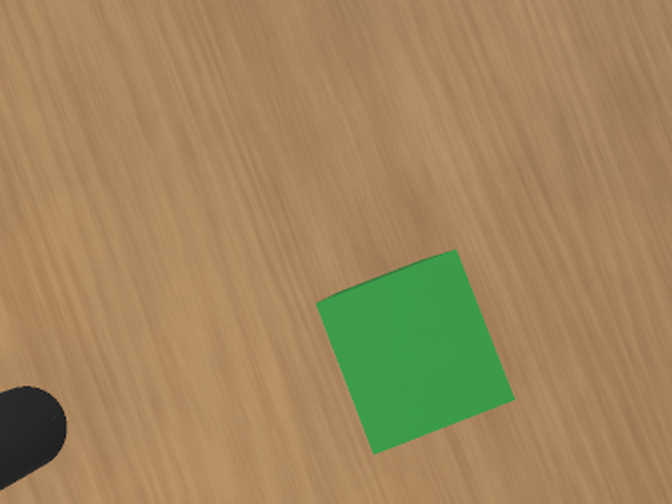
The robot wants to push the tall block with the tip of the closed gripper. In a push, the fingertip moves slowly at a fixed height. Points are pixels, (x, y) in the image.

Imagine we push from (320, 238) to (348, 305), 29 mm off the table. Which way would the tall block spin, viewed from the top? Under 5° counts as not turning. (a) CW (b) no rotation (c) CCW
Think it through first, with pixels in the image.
In the image, it goes mostly down.
The center of mass is at (403, 331). Projected to the push's height, it's at (400, 326).
The push's line passes left of the center of mass.
Pushing down, left of the center of mass, turns it counterclockwise.
Answer: c
